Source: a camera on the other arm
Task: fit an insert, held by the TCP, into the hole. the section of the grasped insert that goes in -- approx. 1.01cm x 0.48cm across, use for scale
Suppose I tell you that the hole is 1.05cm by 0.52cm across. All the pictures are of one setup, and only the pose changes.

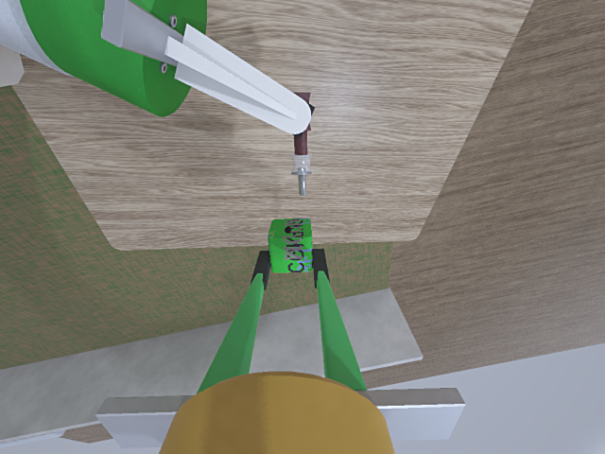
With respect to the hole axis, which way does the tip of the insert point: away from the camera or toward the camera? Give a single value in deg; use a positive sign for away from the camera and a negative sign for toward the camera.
-3.1

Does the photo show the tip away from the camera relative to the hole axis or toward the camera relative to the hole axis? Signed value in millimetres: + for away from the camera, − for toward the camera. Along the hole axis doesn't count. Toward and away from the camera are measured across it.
-1.7
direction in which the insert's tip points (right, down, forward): [0.03, 0.92, 0.39]

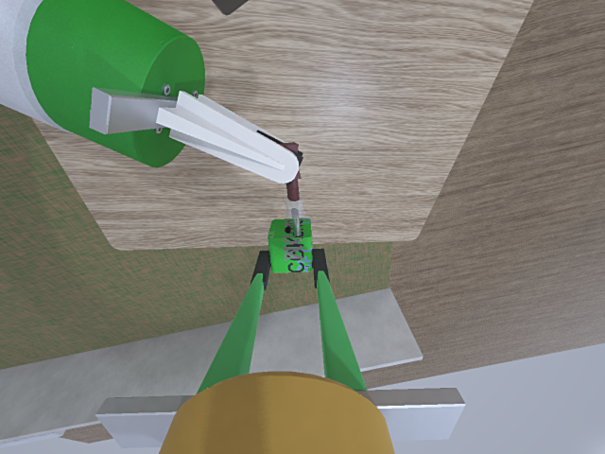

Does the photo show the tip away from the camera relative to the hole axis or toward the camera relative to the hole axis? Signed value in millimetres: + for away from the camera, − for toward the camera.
-8.7
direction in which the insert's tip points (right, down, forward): [0.08, 0.89, 0.44]

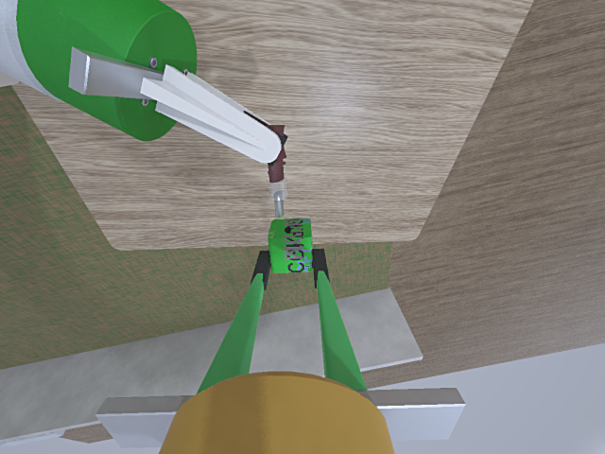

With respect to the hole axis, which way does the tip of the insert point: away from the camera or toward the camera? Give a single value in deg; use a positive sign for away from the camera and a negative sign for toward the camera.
0.6

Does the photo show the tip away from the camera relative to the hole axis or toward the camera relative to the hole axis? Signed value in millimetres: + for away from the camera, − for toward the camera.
1.5
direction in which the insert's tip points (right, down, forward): [0.03, 0.89, 0.45]

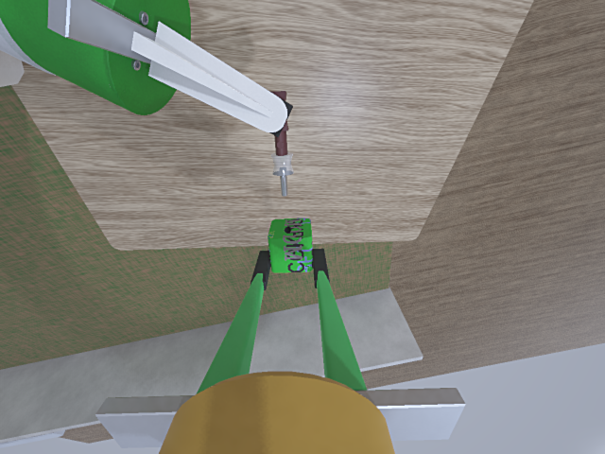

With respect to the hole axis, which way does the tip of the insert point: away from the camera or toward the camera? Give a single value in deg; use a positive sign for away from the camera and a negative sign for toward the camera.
-0.1

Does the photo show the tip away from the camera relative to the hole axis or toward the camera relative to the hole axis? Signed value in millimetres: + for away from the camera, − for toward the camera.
-2.9
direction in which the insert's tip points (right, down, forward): [0.03, 0.90, 0.44]

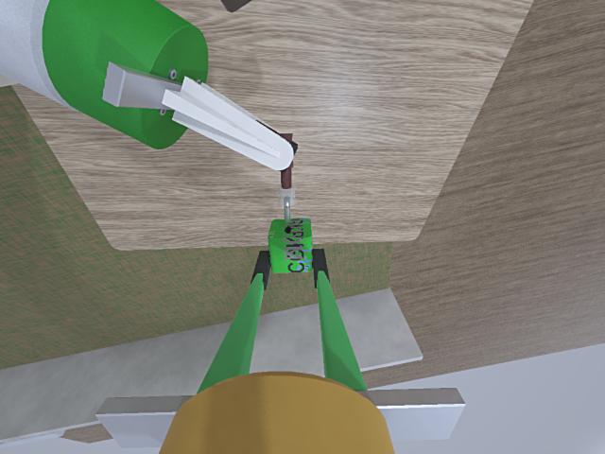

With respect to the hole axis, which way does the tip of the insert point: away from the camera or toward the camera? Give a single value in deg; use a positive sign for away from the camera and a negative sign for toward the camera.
-0.9

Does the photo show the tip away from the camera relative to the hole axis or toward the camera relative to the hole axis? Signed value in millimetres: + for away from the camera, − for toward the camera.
3.3
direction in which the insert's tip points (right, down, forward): [0.00, 0.90, 0.43]

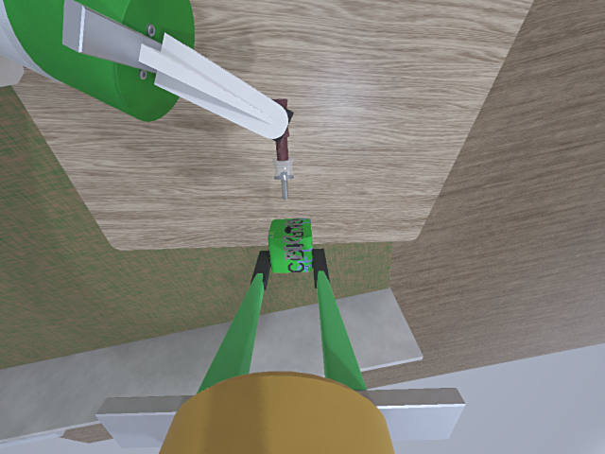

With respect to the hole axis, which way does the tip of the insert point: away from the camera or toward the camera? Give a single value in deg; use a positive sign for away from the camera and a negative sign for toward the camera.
0.0

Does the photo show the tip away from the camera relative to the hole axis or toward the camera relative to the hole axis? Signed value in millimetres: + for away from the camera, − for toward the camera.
0.0
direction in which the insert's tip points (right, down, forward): [0.04, 0.90, 0.44]

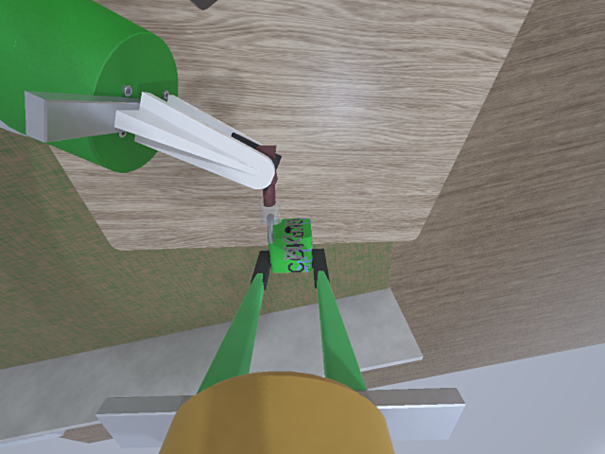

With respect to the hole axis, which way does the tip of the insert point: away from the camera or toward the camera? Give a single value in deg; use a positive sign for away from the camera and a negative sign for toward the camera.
-1.3

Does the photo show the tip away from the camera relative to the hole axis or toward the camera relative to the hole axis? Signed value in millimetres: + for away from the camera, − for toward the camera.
-16.7
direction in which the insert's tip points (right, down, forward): [-0.01, 0.91, 0.42]
